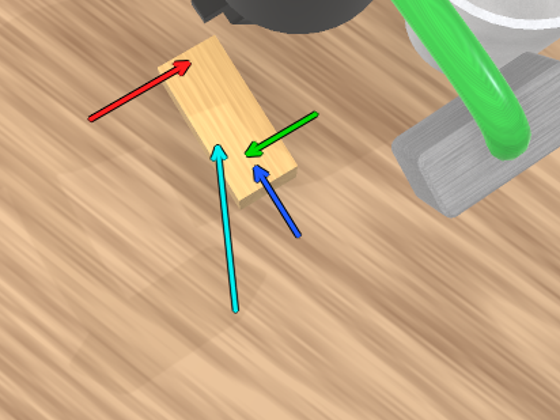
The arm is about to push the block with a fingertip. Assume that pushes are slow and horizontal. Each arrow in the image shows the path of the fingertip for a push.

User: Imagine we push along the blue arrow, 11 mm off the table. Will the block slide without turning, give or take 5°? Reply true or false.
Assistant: true
